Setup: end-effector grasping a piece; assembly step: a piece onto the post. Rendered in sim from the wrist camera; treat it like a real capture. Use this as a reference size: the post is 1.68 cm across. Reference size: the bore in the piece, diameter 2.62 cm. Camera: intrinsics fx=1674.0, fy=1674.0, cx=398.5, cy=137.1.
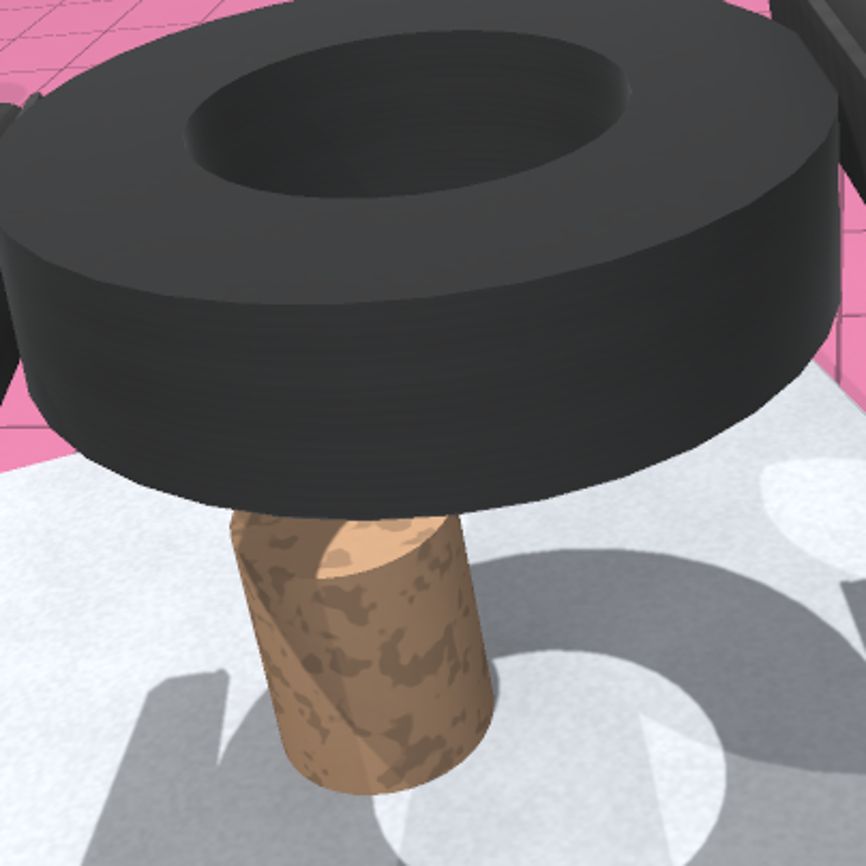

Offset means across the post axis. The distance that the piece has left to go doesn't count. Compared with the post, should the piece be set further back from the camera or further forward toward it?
Further back
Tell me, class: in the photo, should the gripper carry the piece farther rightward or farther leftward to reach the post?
It should carry it farther leftward.
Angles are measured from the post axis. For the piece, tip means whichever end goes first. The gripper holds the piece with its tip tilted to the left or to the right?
The tip is tilted to the left.
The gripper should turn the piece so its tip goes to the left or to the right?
So the tip goes to the right.
